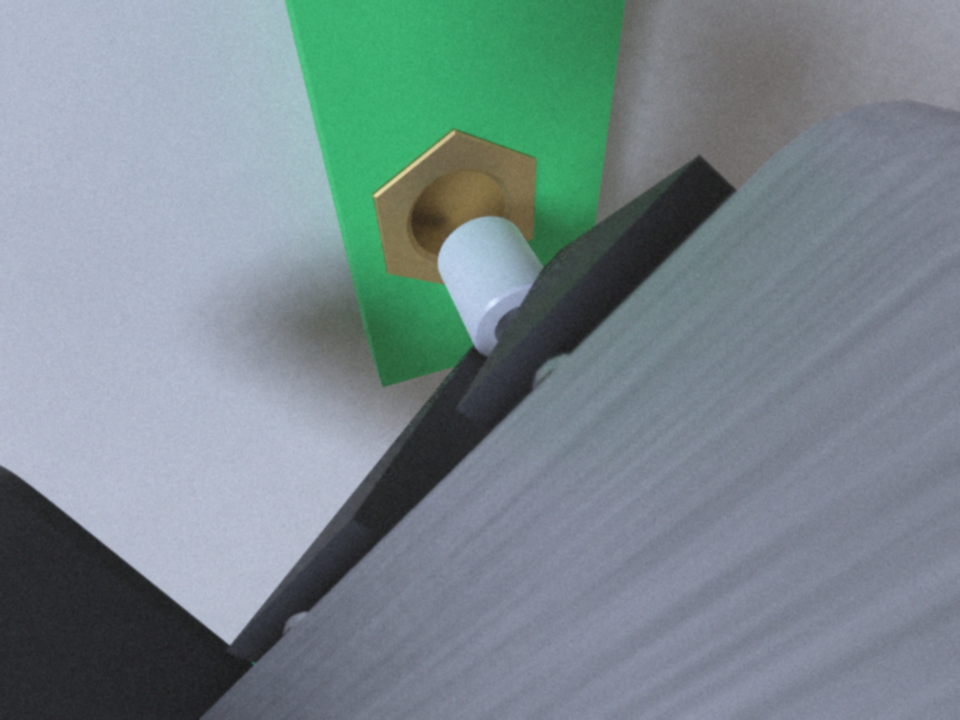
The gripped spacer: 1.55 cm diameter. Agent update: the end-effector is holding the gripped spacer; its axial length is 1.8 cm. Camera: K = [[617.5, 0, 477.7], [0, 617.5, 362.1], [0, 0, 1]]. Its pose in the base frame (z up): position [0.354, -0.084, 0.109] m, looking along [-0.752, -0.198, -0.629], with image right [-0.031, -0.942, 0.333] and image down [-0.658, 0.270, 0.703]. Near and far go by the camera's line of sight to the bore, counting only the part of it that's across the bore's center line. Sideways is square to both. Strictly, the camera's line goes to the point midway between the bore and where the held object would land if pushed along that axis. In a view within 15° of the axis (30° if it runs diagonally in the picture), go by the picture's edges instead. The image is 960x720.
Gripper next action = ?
It's lined up and straight, so push it straight in.
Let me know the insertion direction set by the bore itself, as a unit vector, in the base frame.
[0.00, 0.00, -1.00]
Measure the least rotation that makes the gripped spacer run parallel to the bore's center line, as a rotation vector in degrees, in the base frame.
[0, 0, 0]
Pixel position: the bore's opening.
(460, 219)
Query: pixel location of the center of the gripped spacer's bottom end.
(480, 255)
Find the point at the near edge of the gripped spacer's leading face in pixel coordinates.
(463, 224)
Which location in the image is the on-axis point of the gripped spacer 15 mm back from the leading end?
(513, 311)
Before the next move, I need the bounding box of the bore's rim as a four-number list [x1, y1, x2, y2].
[412, 174, 506, 259]
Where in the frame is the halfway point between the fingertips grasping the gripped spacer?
(521, 311)
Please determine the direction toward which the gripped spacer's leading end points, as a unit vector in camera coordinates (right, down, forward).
[-0.33, -0.70, 0.63]
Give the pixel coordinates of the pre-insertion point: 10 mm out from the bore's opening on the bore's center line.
(478, 251)
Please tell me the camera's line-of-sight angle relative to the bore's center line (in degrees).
39°
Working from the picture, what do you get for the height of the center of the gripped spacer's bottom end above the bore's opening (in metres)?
0.0110 m
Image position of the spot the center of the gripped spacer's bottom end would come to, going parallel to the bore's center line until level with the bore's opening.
(460, 219)
